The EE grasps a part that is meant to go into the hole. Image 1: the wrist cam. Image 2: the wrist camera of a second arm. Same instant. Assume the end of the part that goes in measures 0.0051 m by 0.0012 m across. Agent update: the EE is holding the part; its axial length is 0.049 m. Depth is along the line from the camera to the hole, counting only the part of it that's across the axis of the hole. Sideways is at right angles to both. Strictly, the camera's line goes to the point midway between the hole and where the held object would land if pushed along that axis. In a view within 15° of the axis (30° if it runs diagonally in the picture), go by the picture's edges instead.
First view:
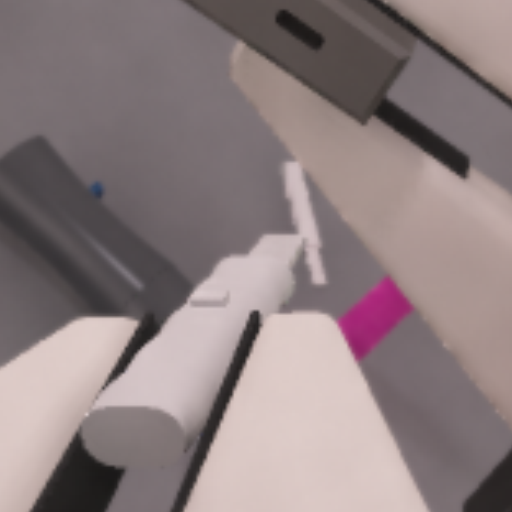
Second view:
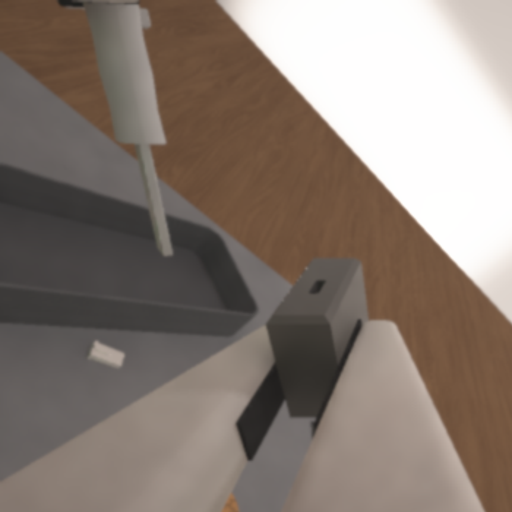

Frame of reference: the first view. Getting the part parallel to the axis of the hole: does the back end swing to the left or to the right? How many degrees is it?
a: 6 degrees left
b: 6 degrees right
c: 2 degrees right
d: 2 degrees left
b

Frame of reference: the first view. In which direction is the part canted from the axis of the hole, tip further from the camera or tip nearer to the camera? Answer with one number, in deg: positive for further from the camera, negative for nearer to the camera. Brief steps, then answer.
If it were straight, the part would be seen about 26° from end-on
It's seen about 21° from end-on
Its back end leans 26 - 21 = 5° nearer to the camera, so its tip points further from the camera
So: 5

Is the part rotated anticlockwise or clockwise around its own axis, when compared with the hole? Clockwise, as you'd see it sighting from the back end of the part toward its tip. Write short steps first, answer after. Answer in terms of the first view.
Across its tip, its midline runs from (264, 239) to (308, 239)
Matched to the hole, that would run from (267, 226) to (305, 252)
So it's rolled about 38° anticlockwise
So: Anticlockwise

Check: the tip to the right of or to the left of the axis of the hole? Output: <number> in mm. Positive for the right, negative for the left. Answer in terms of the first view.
8.4

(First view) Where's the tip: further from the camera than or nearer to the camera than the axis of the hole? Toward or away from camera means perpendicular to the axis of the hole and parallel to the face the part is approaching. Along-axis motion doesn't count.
Further

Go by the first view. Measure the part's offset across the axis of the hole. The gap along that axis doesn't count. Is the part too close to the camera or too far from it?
Too far
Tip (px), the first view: (286, 239)
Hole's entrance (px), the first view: (299, 30)
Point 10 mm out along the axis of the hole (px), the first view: (285, 53)
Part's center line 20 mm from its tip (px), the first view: (239, 299)
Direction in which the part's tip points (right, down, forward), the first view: [0.05, -0.43, 0.90]
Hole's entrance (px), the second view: (317, 286)
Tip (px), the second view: (165, 251)
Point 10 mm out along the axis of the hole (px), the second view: (306, 230)
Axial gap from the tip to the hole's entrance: 10.3 mm
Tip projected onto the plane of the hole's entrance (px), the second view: (188, 314)
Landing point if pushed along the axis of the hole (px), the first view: (299, 204)
